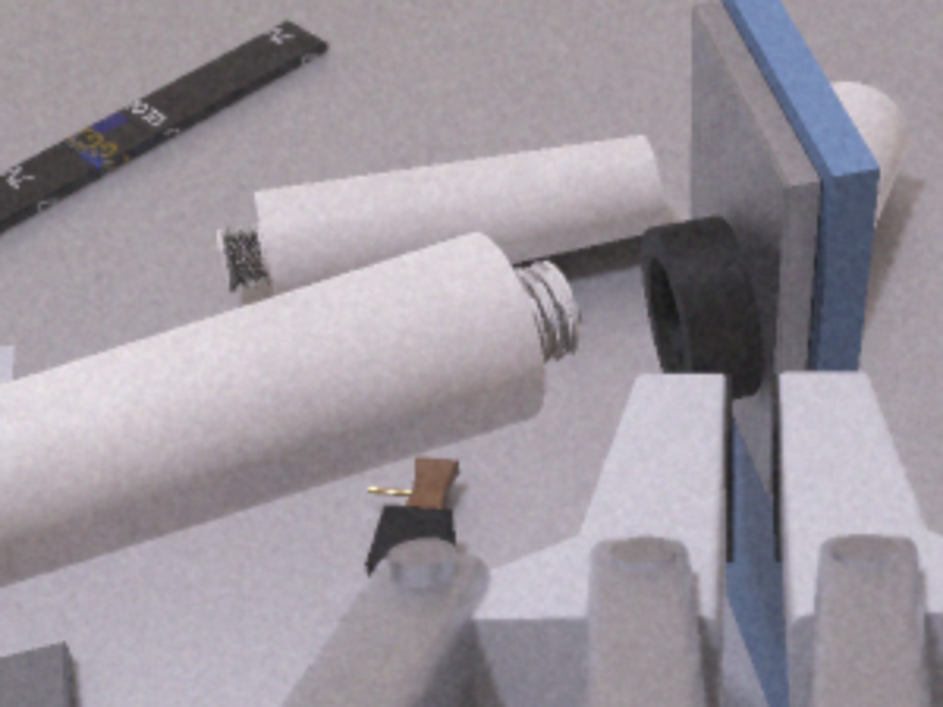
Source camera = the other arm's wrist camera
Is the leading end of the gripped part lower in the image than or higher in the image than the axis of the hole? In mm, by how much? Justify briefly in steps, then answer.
Tip at (559, 307), hole at (666, 319)
Gap along the axis ≈ 16.1 mm
Pushed straight in, it lands at (658, 287)
Its miss has a component of 32.4 px toward the top of the picture
Scale that way ≈ 6.28 px/mm
Offset = 32.4 / 6.28 = 5.2 mm
So: 5.2 mm higher
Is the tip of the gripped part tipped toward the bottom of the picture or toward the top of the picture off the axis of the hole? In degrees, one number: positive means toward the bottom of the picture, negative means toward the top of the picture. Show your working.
Tip at (559, 307)
50 mm back along its center line: (247, 407)
If it were straight, that would be at (232, 372)
The difference has a component of 37.1 px toward the bottom of the picture
At about 6.83 px/mm, that's 37.1 / 6.83 = 5.4 mm
Its back end leans asin(5.4 / 50) = 6° that way, so its tip points toward the top of the picture
So: -6
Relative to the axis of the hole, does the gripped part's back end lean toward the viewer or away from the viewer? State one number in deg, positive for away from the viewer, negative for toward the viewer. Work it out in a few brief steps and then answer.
If it were straight, the gripped part would be seen about 82° from end-on
It's seen about 68° from end-on
Its back end leans 82 - 68 = 14° toward the viewer, so its tip points away from the viewer
So: -14
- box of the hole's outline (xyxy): [651, 266, 681, 371]
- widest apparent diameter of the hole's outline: 106 px
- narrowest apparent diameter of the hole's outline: 21 px
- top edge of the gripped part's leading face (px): (545, 263)
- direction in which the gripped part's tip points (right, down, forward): [0.84, -0.28, 0.47]
